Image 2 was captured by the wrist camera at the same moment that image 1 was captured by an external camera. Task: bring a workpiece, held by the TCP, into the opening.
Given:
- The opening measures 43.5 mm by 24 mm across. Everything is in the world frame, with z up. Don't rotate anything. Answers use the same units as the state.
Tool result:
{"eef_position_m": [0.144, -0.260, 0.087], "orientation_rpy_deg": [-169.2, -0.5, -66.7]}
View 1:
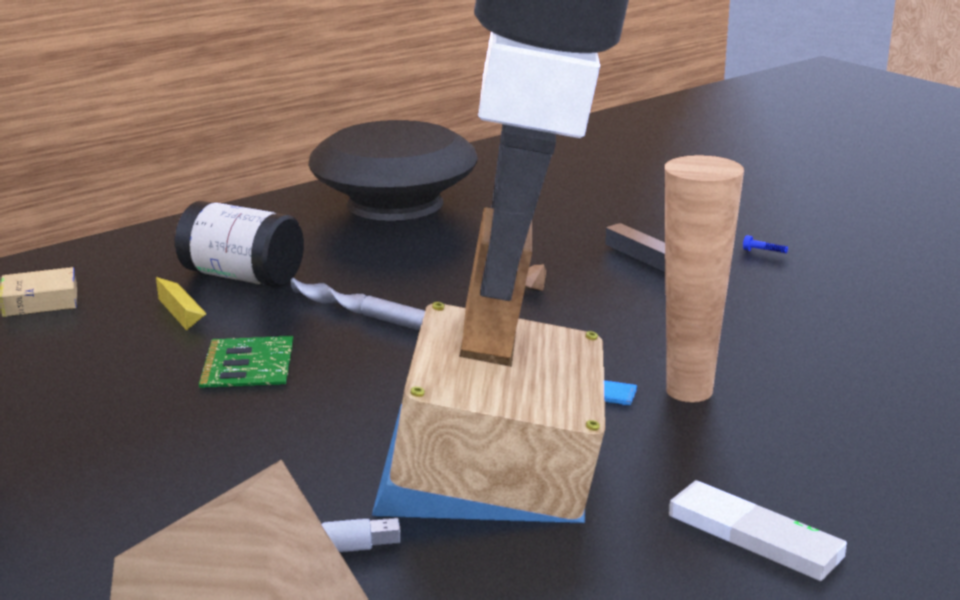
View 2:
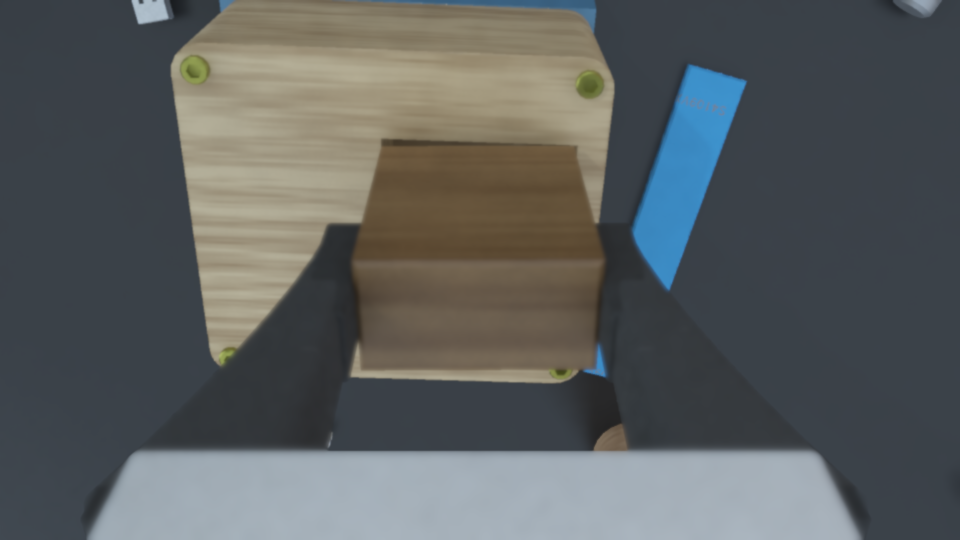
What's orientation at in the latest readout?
[-169.2, -0.5, -66.7]
